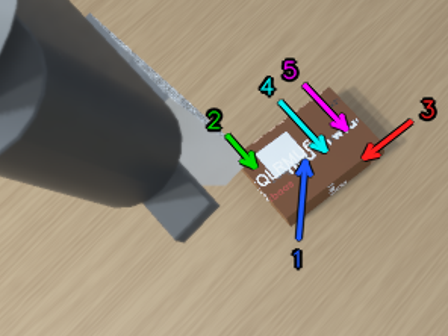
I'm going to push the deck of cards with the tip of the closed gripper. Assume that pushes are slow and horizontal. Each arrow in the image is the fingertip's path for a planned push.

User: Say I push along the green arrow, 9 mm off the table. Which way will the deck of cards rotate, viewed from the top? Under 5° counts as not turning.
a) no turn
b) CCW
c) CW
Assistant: b
